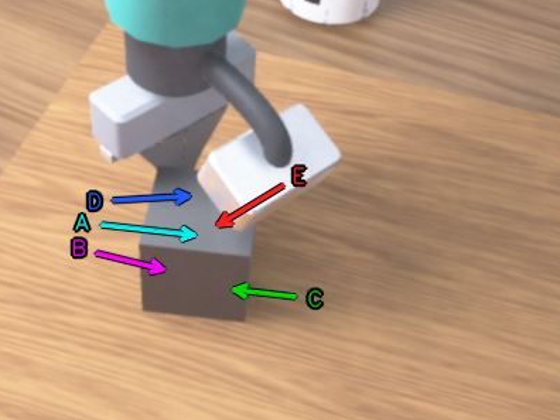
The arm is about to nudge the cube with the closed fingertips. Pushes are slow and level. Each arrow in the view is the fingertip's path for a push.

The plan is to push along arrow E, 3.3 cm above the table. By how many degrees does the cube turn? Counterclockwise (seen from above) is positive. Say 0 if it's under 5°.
0
